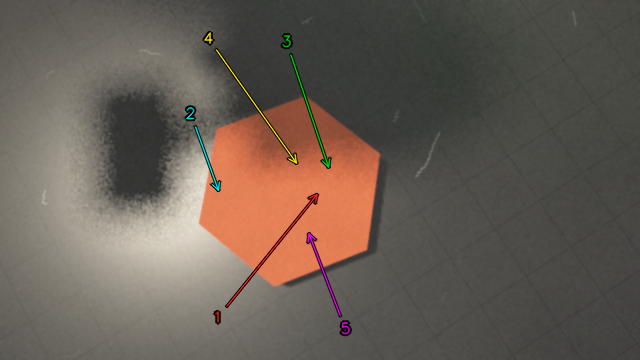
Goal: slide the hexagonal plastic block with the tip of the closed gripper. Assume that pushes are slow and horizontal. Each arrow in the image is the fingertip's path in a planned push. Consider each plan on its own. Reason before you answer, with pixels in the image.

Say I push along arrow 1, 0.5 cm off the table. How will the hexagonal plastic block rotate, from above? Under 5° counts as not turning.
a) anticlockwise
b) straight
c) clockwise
Center of mass: (291, 190)
Path: (226, 306) to (317, 194)
Looking along the push, its line passes 1.0 cm right of the center of mass.
Pushing on the right turns it counterclockwise.
Answer: a

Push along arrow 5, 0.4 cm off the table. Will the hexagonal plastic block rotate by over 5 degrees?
Center of mass: (291, 190)
Path: (340, 315) to (308, 233)
The line of the push goes through the center of mass.
That leaves almost no lever to turn it.
Answer: No.
